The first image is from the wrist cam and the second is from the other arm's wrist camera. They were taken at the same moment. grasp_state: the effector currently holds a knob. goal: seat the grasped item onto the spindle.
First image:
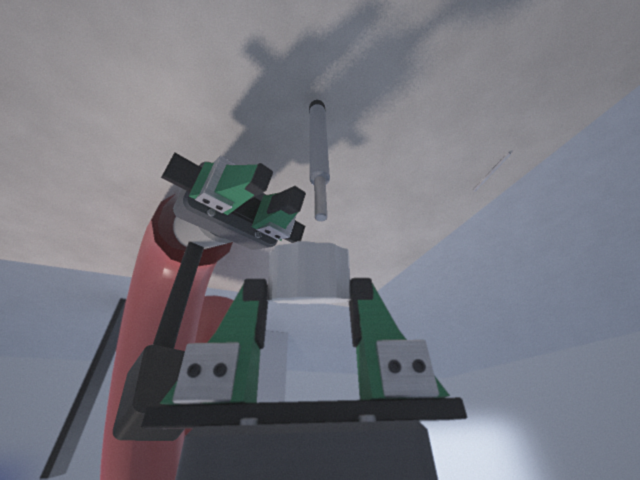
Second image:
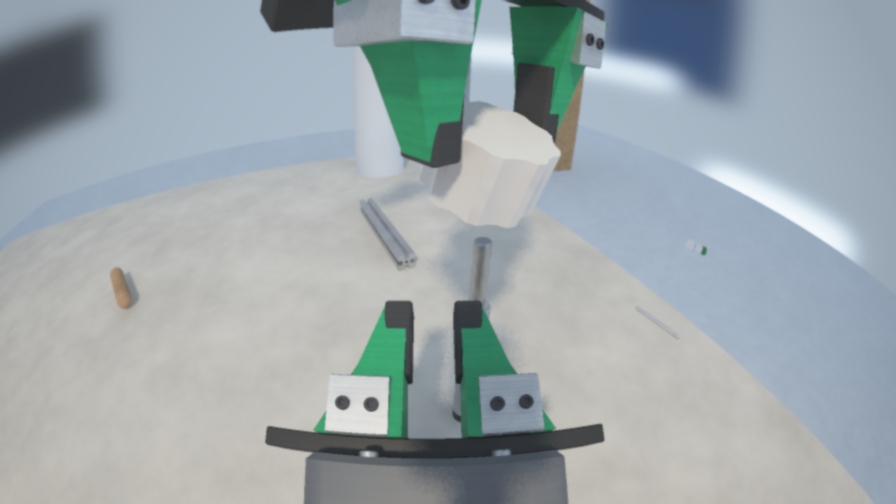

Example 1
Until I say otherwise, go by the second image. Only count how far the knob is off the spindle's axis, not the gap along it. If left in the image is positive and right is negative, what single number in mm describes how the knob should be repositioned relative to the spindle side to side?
-3 mm

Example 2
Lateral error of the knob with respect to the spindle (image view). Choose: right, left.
Left

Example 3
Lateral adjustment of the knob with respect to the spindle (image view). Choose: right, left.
Right

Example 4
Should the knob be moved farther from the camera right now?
Yes

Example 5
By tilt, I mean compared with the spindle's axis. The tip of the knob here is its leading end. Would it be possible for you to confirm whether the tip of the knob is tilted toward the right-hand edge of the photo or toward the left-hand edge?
It is tilted toward the left-hand edge.

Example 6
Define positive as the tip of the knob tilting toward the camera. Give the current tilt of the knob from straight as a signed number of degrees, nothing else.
-13

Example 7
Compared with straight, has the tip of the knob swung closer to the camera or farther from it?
farther

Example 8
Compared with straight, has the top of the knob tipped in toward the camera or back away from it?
It has tipped 13 degrees in toward the camera.
